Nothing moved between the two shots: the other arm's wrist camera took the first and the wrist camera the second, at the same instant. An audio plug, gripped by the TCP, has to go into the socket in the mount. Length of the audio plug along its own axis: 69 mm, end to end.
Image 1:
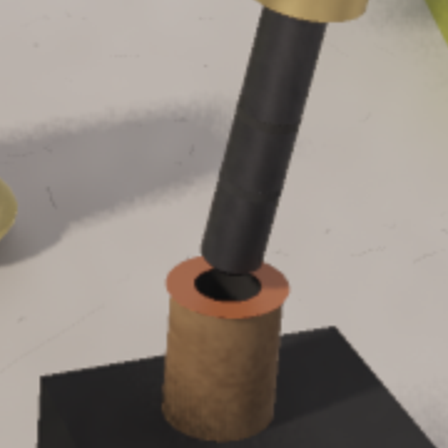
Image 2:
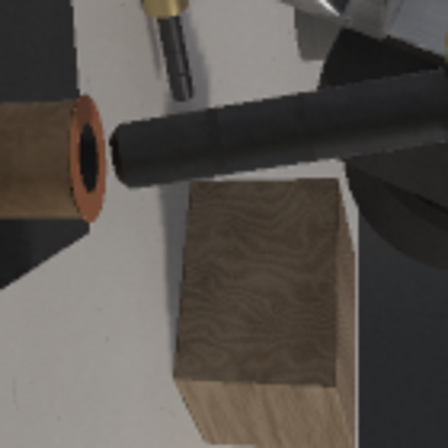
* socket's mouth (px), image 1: (227, 285)
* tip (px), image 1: (229, 263)
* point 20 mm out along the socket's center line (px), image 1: (242, 98)
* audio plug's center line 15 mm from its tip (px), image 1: (264, 130)
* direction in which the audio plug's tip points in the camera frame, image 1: [-0.24, 0.92, 0.30]
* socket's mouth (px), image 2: (88, 158)
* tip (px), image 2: (114, 158)
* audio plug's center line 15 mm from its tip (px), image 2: (280, 131)
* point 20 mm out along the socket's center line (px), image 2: (311, 151)
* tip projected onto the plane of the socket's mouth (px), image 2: (88, 158)
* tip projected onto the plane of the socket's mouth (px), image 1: (227, 285)
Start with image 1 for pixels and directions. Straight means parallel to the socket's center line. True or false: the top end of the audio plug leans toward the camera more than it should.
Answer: True
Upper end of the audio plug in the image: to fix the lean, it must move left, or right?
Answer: left
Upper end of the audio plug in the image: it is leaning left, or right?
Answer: right
